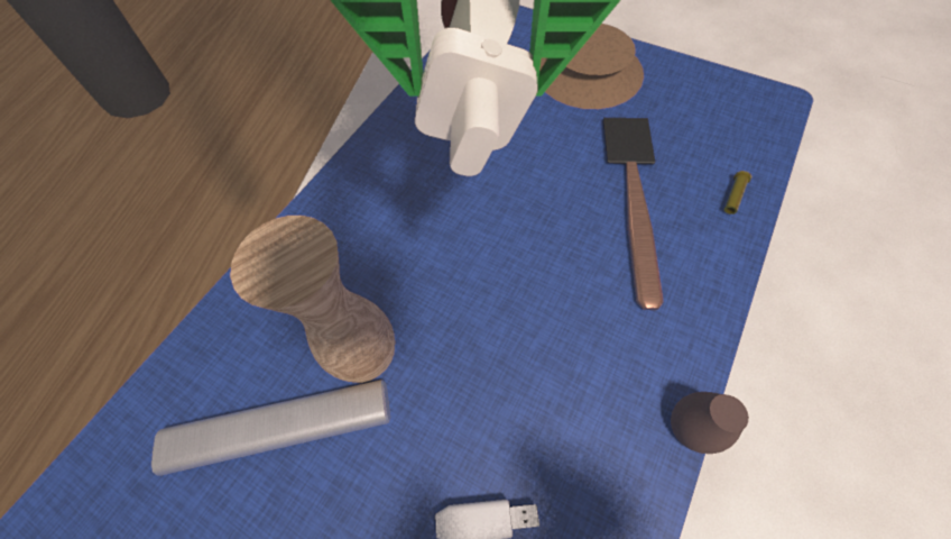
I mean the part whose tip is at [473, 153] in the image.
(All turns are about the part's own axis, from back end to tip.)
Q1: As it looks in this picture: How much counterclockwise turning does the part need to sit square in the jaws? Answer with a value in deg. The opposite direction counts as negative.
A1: 19
